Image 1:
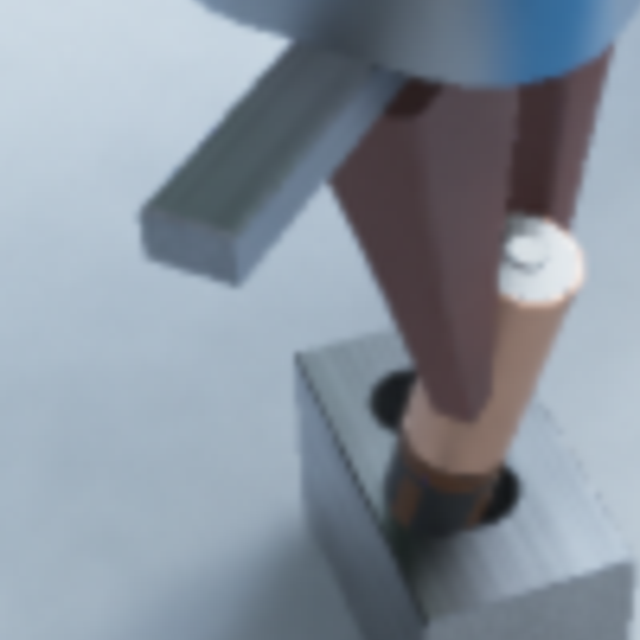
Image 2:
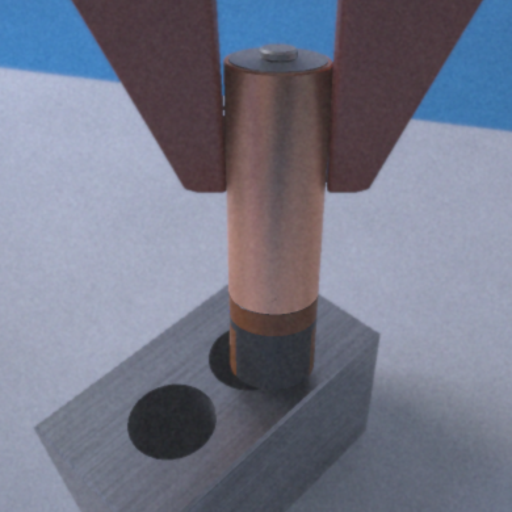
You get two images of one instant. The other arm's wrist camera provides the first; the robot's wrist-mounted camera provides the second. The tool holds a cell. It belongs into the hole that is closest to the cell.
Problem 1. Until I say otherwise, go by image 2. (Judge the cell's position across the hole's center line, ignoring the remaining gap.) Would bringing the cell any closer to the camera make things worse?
Yes

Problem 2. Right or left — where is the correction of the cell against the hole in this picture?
Left

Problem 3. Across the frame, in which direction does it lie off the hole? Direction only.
right

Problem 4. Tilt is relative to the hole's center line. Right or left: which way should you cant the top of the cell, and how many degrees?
Left, 3.4 degrees

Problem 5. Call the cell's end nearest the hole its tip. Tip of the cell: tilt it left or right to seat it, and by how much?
Right by 3.4°

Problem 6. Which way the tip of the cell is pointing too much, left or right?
It points too much to the left.

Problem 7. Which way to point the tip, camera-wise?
Away from the camera.

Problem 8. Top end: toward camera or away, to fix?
toward

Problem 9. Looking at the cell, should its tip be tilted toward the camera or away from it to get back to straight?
away
